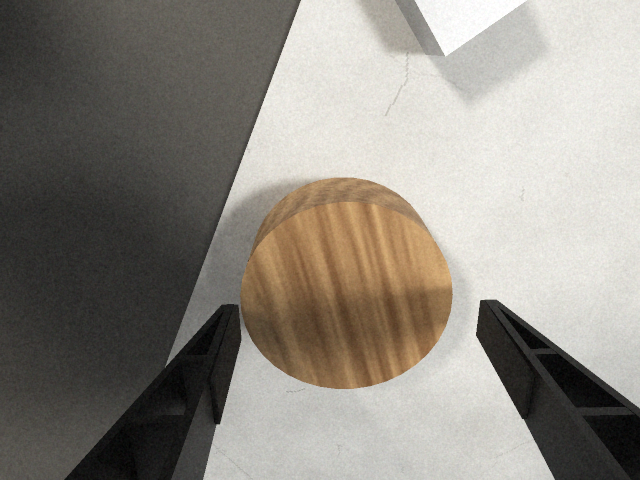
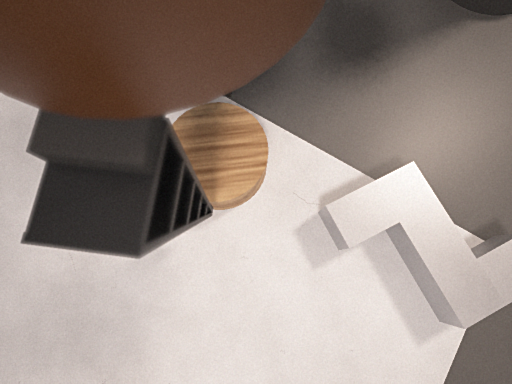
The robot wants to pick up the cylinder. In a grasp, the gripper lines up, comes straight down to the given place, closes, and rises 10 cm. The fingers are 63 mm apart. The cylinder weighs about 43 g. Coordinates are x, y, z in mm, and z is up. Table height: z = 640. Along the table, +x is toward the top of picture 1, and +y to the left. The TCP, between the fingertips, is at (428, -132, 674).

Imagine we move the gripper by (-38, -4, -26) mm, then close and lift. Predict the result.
The fingers miss it, and close on air.

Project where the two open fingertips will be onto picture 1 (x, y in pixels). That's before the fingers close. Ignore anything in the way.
(269, 376) and (452, 372)
